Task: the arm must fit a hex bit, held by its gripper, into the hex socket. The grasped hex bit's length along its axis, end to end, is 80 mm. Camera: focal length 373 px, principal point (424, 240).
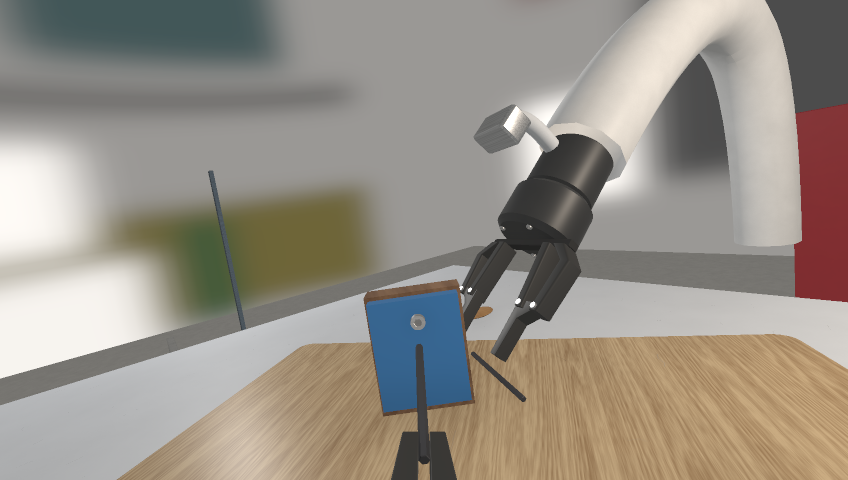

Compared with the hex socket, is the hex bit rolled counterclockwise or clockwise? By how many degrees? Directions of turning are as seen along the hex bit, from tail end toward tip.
Can't tell exactly from this view: probably between 14.0° clockwise and 21.0° counterclockwise. I'd look again from closer, or from another side.
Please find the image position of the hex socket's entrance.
(417, 323)
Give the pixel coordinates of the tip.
(419, 346)
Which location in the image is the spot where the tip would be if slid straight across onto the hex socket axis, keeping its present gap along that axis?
(417, 336)
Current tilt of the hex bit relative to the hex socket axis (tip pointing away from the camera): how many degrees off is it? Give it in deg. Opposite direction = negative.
-4.9
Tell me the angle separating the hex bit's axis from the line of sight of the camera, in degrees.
27.8°
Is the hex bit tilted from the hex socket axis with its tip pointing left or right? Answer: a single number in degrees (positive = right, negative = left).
-1.1
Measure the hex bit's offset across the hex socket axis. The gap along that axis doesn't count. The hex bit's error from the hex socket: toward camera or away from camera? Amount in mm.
Away from camera, 6.1 mm.
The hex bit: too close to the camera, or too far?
Too far
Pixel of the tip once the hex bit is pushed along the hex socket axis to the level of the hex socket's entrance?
(418, 332)
